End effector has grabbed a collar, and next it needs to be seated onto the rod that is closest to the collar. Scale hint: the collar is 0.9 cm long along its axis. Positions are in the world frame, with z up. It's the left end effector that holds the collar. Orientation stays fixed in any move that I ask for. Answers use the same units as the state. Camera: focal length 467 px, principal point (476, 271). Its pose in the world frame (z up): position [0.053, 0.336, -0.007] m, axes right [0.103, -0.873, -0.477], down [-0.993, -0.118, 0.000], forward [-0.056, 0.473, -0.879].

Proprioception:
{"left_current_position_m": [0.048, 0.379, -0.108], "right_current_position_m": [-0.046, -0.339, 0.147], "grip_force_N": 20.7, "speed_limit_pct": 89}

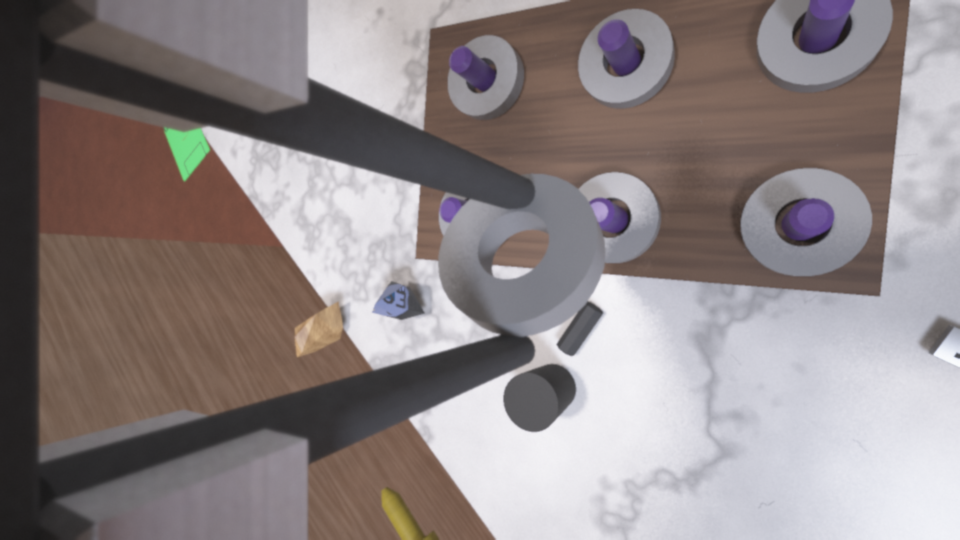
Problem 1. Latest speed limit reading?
89%

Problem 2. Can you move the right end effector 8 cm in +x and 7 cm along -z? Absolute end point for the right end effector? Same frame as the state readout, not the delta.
[0.034, -0.339, 0.077]
